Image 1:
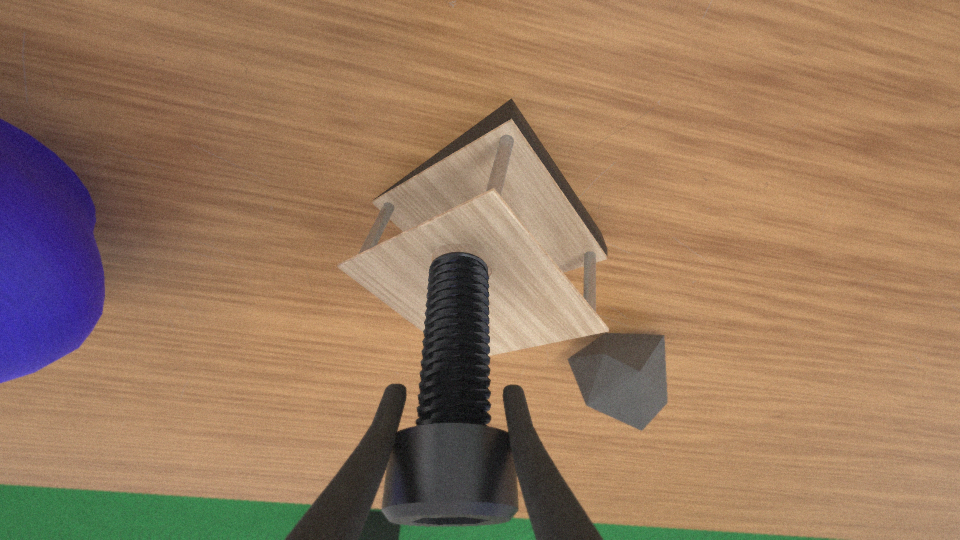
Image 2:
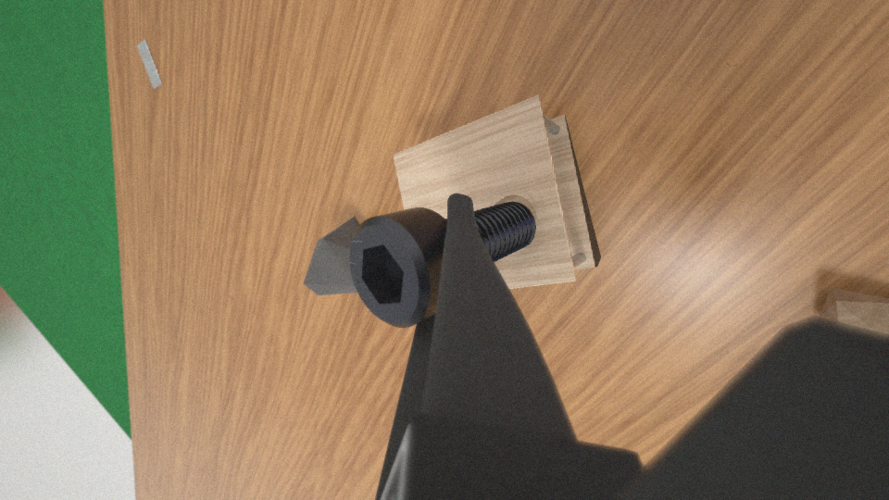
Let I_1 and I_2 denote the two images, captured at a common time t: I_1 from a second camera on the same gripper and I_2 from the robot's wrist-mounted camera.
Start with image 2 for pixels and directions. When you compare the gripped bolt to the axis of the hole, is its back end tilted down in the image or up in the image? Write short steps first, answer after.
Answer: Tip at (514, 224)
50 mm back along its center line: (433, 255)
If it were straight, that would be at (449, 232)
The difference has a component of 21.9 px down in the image
At about 3.35 px/mm, that's 21.9 / 3.35 = 6.5 mm
Its back end leans asin(6.5 / 50) = 7° that way, so its tip points up in the image
Answer: Down
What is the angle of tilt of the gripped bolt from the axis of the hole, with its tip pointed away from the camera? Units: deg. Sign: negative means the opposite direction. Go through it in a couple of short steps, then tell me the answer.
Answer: Tip at (514, 224)
50 mm back along its center line: (433, 255)
If it were straight, that would be at (449, 232)
The difference has a component of 20.0 px away from the camera
At about 2.79 px/mm, that's 20.0 / 2.79 = 7.2 mm
Its back end leans asin(7.2 / 50) = 8° that way, so its tip points toward the camera
Answer: -8
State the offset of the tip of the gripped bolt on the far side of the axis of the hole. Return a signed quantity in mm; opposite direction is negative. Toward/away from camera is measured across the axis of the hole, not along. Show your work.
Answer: Image 2: tip at (514, 224), hole at (512, 220)
Image 1: tip at (459, 269), hole at (461, 265)
Let g be the gap along the axis, d the offset away from image 2's camera, and s the offset downward in image 2
s ≈ 1.9 mm
In image 2 it looks -0.8 mm out along the axis: 0.38 g + 0.92 d - 0.01 s = -0.8
In image 1 it looks 1.4 mm out along the axis: 0.78 g + 0.46 d - 0.43 s = 1.4
Solving: g = 4.4 mm, d = -2.7 mm
Answer: -2.7
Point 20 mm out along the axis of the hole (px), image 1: (448, 313)
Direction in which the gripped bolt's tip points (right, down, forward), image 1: [-0.01, -0.80, 0.60]
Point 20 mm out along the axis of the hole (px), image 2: (491, 222)
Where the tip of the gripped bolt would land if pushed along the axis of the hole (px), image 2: (518, 224)
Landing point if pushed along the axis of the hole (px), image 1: (461, 259)
